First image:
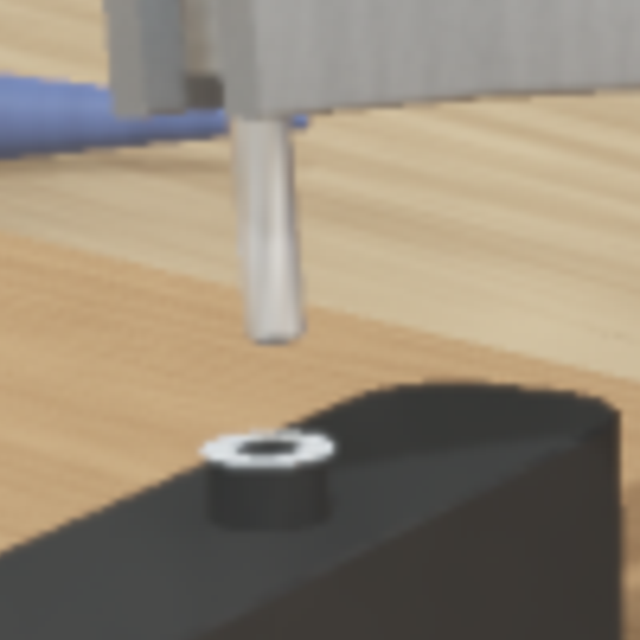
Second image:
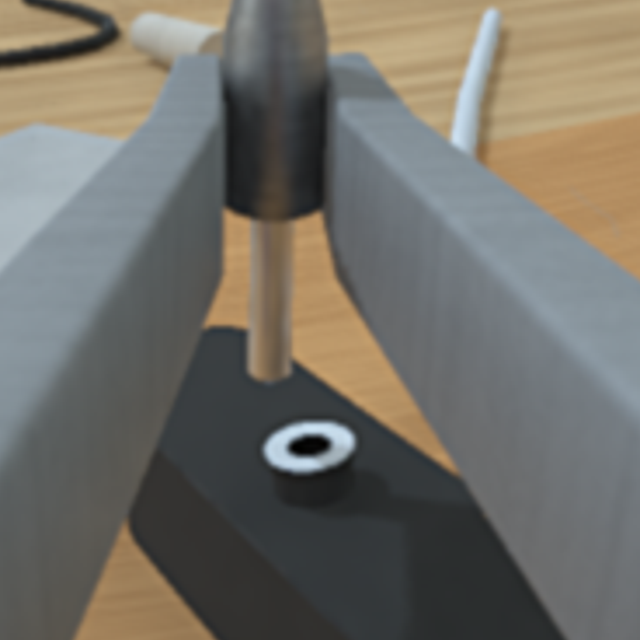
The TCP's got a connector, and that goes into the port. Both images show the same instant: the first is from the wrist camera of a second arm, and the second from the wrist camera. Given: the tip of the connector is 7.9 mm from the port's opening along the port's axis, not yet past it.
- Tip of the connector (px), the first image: (276, 343)
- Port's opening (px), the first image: (268, 448)
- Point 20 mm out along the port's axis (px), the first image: (258, 152)
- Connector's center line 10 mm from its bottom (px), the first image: (264, 190)
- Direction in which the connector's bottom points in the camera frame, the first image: [0.05, 0.99, 0.13]
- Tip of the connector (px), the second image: (269, 375)
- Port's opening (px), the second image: (309, 446)
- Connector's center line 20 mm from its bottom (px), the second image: (273, 180)
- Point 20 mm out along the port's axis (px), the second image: (286, 260)
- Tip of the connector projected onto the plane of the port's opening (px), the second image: (278, 444)
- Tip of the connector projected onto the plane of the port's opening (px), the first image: (280, 459)
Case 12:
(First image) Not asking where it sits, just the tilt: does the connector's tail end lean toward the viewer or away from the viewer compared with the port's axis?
Away
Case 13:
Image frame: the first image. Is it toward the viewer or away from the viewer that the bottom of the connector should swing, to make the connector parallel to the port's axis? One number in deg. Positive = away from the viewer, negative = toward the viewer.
7
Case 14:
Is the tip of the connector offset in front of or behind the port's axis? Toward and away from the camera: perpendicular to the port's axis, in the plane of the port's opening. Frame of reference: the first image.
In front
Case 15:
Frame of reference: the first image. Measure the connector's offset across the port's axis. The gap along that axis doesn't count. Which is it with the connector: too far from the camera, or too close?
Too close to the camera, 3.0 mm.
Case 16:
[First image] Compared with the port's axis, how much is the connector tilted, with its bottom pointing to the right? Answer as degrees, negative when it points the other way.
2
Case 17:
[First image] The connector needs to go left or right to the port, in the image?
Left
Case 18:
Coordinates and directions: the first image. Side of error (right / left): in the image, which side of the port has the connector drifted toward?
Right
